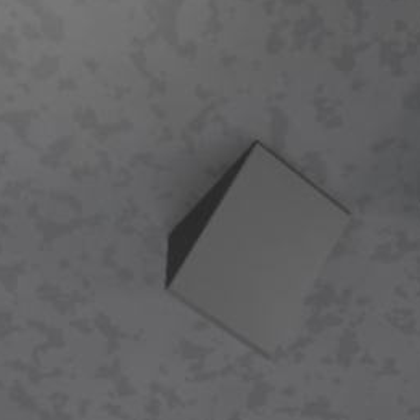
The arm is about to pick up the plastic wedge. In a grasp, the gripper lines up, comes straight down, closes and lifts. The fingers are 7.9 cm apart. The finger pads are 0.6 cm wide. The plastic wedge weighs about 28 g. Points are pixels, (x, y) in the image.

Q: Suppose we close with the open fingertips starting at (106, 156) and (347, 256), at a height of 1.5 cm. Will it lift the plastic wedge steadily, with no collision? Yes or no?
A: No
